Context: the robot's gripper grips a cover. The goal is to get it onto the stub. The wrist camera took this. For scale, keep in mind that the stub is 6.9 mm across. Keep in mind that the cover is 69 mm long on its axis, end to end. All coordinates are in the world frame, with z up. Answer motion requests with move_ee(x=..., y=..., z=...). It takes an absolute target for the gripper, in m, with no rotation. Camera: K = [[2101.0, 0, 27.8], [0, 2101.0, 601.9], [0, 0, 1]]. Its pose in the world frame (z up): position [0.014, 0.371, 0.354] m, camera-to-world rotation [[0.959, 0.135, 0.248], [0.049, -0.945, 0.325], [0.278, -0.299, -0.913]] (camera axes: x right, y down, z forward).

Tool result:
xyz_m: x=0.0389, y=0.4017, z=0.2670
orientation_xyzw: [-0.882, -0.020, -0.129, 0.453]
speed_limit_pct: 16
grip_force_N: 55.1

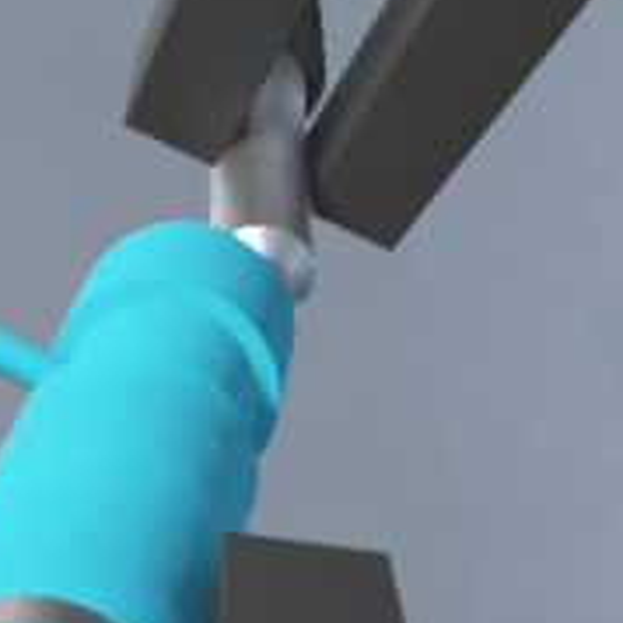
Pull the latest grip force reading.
55.1 N

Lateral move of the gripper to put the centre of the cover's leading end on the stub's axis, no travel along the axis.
move_ee(x=0.0435, y=0.4015, z=0.2684)
